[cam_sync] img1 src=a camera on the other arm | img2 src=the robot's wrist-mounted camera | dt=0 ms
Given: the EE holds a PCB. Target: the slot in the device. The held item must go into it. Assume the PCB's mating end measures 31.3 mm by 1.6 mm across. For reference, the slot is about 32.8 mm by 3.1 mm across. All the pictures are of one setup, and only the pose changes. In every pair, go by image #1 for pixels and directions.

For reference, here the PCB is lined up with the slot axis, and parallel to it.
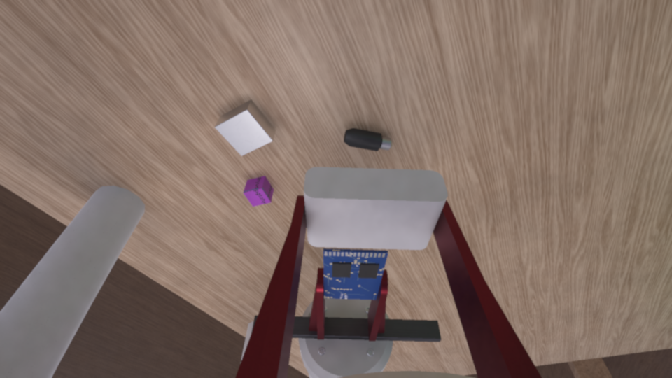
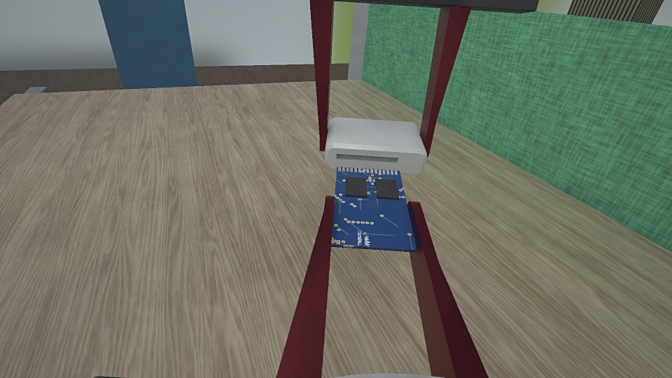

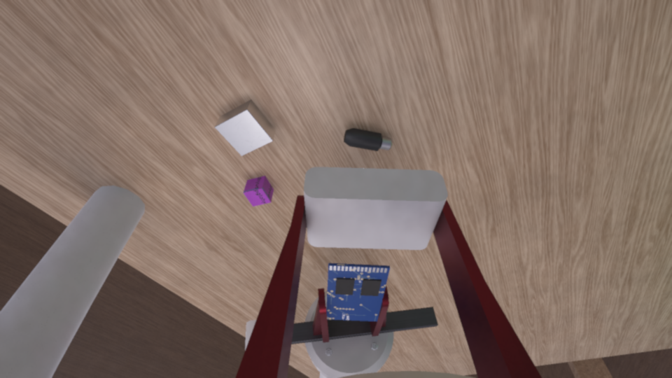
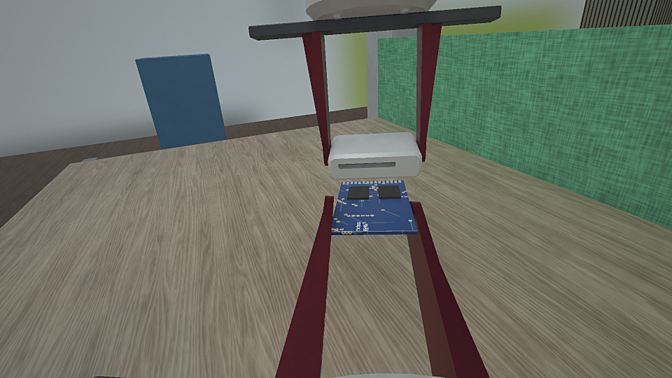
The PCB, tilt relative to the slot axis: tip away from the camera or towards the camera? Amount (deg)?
away, 8°
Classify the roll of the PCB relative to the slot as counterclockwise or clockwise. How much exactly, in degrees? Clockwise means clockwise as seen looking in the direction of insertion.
0°
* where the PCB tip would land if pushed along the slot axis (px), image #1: [362, 239]
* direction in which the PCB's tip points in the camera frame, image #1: [0.05, -0.78, -0.63]

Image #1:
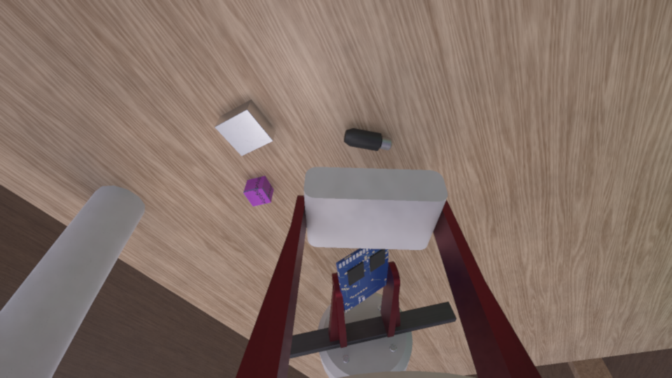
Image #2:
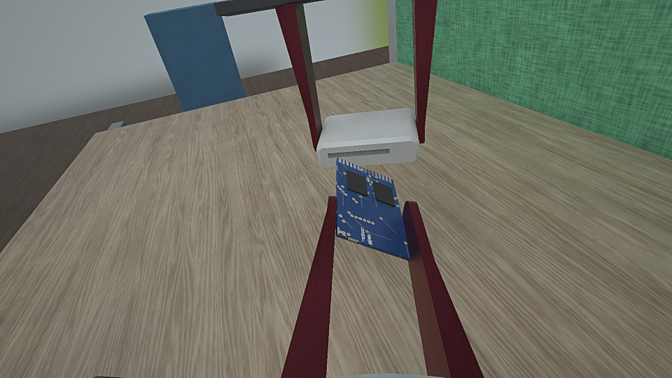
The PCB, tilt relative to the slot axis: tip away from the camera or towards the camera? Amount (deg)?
away, 1°
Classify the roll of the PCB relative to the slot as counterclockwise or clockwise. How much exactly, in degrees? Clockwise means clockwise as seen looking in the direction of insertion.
clockwise, 34°
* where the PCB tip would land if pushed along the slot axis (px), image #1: [365, 233]
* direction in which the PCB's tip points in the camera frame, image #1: [-0.09, -0.71, -0.70]
